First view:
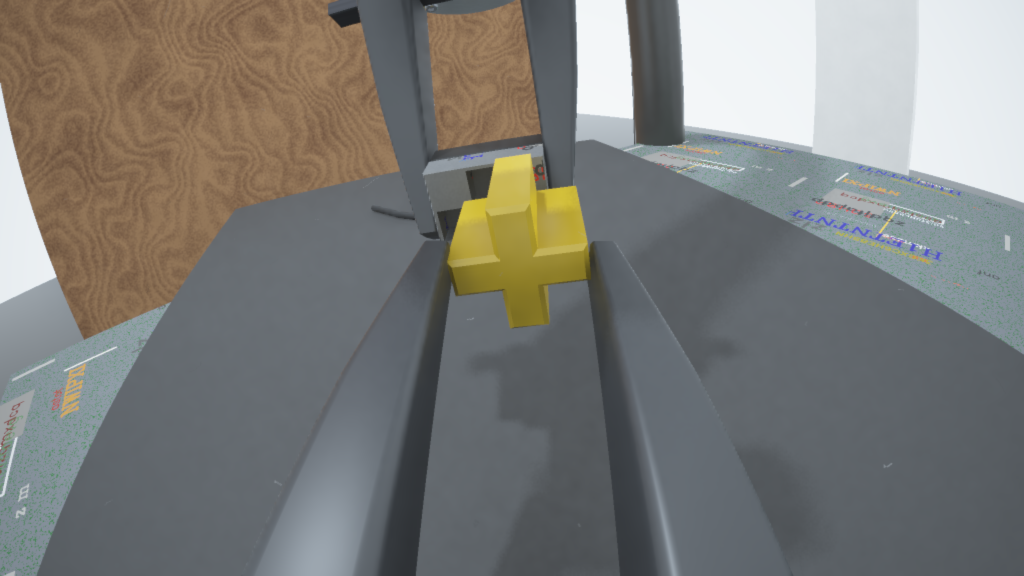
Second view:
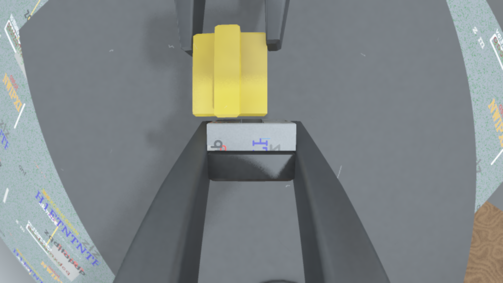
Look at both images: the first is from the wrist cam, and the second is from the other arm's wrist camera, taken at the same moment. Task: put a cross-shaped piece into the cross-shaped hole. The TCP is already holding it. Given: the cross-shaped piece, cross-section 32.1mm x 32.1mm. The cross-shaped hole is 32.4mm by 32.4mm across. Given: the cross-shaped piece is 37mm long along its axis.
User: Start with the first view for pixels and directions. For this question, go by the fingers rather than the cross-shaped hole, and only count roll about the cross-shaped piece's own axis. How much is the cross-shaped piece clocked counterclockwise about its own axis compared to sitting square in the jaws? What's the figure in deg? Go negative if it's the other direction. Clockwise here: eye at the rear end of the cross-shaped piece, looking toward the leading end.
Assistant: 9
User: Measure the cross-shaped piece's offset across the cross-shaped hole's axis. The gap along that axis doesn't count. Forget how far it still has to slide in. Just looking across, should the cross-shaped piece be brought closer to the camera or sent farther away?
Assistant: farther away
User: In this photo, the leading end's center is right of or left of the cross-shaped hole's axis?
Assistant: right
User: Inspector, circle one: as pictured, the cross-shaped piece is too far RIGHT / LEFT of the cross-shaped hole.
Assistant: Right
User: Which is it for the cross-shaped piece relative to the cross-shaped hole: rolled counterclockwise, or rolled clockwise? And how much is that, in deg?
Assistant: 0 degrees
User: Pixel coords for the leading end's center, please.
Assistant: [522, 207]
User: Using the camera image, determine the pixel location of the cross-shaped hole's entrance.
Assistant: [493, 219]
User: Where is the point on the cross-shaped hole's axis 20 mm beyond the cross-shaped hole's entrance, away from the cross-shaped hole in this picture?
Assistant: [487, 251]
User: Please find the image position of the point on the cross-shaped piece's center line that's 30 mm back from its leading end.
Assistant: [519, 258]
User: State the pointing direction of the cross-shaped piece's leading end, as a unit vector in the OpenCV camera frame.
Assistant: [0.04, -0.54, 0.84]
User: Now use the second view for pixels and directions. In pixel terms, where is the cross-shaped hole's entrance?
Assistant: [251, 120]
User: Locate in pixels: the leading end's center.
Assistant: [230, 115]
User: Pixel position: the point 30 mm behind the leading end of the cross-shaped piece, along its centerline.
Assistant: [230, 49]
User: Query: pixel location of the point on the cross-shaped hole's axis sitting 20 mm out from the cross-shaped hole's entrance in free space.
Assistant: [251, 77]
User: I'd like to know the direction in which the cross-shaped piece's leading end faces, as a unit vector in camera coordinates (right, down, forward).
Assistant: [0.00, 0.99, 0.14]
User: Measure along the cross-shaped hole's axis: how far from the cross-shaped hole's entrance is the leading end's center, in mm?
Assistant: 2.4 mm
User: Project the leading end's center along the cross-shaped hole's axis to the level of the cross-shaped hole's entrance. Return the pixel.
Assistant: [230, 121]
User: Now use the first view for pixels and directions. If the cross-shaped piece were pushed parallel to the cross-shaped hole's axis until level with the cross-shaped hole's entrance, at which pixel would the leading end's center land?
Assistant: [522, 203]
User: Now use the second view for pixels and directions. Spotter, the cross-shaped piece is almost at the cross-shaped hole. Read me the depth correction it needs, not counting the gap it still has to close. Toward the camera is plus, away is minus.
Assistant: -3.1 mm
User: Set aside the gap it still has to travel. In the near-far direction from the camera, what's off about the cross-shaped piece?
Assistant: It's too near the camera.
